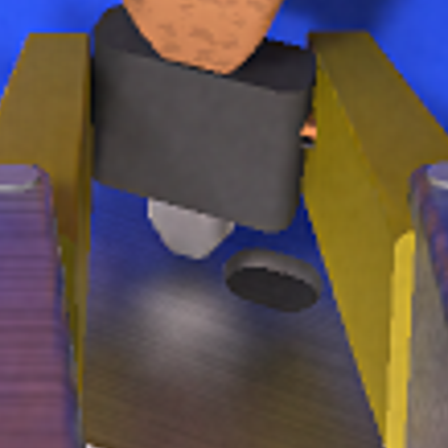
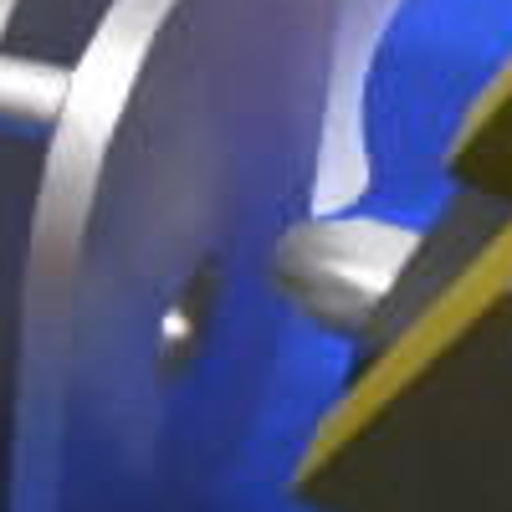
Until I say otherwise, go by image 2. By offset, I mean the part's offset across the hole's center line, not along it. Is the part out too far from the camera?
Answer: Yes

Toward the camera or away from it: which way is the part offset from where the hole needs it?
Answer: Away

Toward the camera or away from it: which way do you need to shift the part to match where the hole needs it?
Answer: Toward

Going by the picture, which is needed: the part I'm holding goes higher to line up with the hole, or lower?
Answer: lower

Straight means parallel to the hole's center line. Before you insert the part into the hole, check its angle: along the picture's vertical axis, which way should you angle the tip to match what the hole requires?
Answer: Down
